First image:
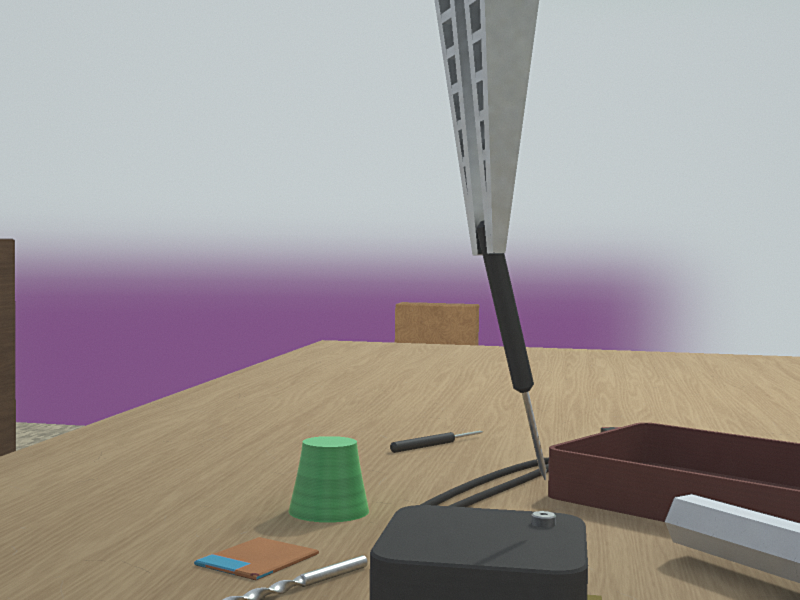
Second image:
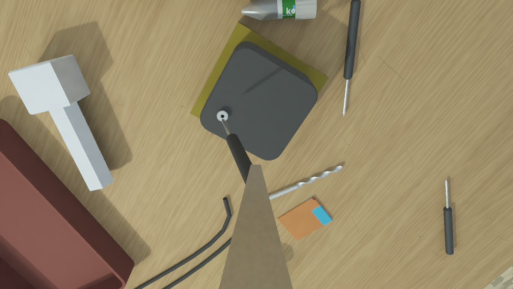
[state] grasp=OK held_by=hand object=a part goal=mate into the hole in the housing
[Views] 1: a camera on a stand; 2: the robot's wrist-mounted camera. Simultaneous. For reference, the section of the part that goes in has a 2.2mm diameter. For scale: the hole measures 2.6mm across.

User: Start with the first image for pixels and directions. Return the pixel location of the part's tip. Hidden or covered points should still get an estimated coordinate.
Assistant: (545, 480)

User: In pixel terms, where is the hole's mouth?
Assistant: (543, 514)

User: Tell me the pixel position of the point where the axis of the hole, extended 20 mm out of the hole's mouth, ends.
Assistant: (545, 451)

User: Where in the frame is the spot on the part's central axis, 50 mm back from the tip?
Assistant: (509, 325)

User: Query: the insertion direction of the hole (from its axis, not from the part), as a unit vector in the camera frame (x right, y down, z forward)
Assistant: [-0.02, 1.00, 0.06]

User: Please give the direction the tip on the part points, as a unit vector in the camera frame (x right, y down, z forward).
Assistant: [0.23, 0.96, 0.12]

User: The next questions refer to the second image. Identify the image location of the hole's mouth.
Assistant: (222, 116)

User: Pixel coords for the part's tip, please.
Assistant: (222, 118)

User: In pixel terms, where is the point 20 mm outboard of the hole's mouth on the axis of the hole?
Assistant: (219, 127)

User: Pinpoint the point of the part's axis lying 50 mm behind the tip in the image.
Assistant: (240, 155)

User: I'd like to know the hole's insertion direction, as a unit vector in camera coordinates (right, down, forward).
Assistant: [0.00, -0.41, 0.91]

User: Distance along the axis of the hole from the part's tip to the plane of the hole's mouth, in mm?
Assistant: 11.4 mm

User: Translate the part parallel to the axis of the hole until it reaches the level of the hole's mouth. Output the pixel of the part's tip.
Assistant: (224, 112)

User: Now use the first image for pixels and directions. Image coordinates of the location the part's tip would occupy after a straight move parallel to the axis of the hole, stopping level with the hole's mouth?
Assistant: (544, 516)

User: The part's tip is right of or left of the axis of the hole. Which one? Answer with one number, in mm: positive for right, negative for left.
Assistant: 0.2

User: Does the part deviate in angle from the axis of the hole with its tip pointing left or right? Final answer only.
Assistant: right

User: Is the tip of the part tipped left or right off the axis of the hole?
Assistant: right

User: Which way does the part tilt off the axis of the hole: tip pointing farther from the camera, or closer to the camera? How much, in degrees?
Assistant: farther, 6.0 degrees

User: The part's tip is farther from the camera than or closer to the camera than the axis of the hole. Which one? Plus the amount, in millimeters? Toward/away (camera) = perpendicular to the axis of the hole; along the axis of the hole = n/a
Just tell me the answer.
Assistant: closer, 2.6 mm

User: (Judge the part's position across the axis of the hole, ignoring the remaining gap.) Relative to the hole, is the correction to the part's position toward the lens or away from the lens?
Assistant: Away from the lens
